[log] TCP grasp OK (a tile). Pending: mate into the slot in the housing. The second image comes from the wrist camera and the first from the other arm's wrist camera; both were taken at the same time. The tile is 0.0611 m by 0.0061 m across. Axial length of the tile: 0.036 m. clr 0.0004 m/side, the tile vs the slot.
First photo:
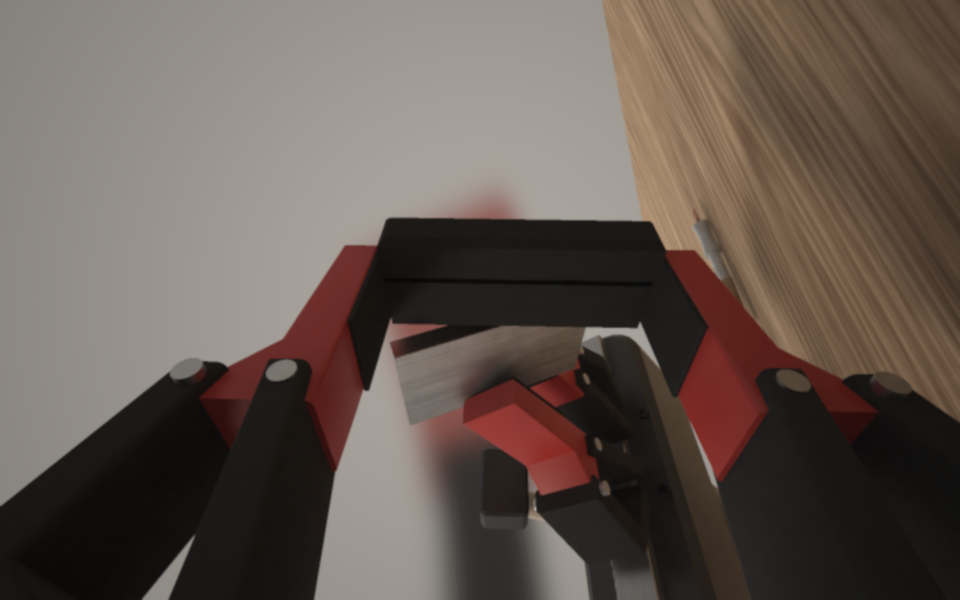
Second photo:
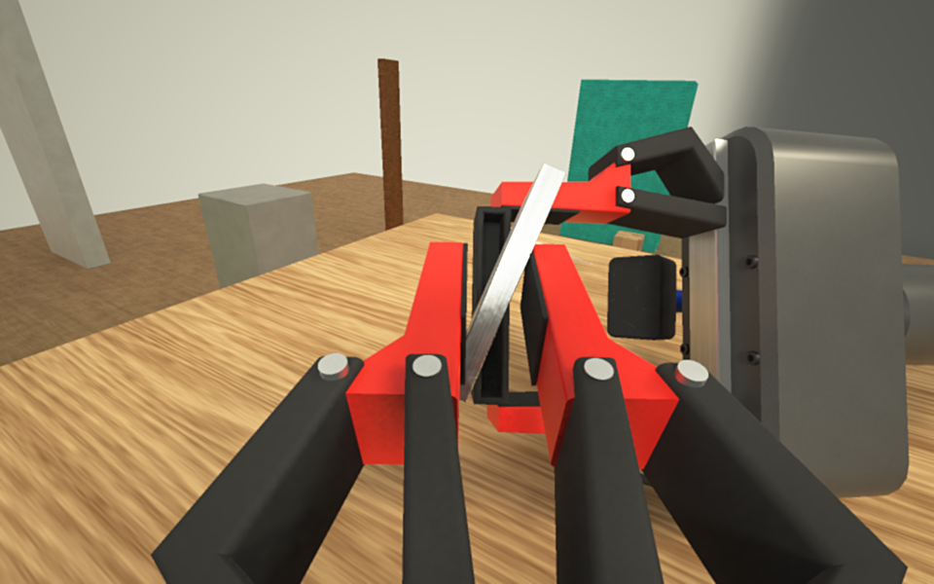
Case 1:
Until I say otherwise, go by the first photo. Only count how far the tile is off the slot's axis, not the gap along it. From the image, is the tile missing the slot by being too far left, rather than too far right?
Yes
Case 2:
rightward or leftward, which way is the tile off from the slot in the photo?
leftward
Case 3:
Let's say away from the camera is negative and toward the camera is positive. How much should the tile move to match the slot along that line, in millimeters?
-0.6 mm
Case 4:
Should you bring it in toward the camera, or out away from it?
Out away from it
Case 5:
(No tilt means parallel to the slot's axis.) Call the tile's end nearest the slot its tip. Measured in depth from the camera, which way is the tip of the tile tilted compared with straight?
Toward the camera
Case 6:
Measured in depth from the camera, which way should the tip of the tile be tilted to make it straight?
Away from the camera
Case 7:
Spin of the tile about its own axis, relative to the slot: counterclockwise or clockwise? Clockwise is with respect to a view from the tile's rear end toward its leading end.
clockwise
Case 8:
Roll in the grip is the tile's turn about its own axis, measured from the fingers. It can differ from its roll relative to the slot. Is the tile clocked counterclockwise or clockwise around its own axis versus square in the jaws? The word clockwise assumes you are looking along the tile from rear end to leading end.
clockwise
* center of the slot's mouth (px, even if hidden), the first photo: (513,312)
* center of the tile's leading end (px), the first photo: (496,319)
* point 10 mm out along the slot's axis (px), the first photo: (511,335)
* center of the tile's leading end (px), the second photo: (494,289)
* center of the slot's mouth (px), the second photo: (492,304)
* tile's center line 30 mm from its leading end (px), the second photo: (503,282)
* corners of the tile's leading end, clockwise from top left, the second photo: (523,202), (539,209), (465,378), (448,371)
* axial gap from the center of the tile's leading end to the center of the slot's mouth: 2.6 mm
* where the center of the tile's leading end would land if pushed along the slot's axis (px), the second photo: (493,290)
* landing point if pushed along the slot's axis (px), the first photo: (496,312)
